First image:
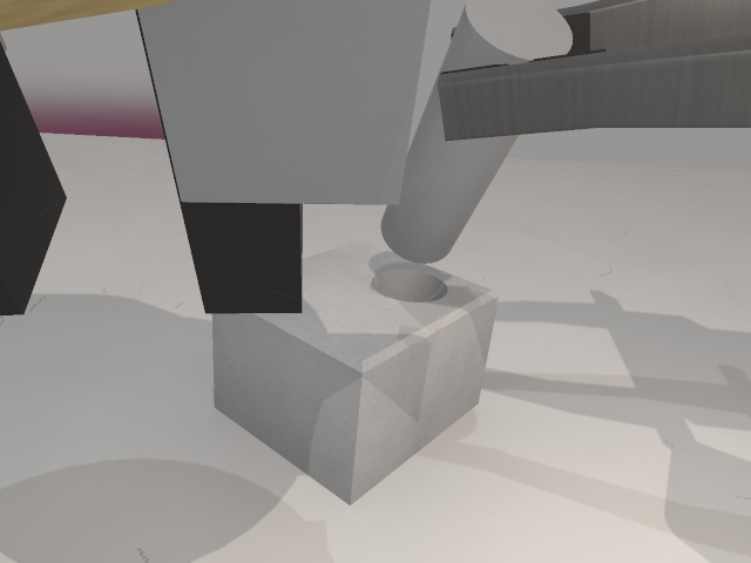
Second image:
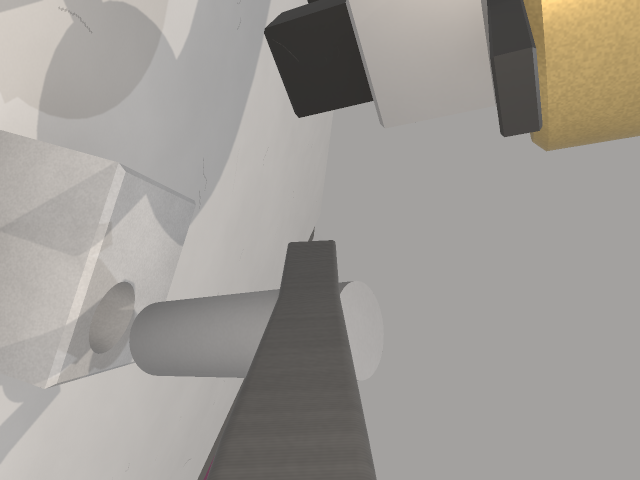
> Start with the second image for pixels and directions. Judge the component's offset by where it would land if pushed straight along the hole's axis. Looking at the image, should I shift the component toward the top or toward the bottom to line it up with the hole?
Shift it toward the top of the image.
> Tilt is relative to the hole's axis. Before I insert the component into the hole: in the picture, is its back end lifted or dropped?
Lifted
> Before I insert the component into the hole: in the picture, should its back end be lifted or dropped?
Dropped
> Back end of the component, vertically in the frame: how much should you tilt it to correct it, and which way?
13°, down
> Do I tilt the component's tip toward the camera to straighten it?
Yes.
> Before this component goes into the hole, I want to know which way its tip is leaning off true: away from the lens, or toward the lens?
Away from the lens
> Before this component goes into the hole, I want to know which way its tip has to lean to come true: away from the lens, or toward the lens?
Toward the lens
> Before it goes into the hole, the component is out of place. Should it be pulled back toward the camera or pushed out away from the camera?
Pulled back
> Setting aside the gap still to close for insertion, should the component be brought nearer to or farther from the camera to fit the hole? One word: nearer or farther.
nearer
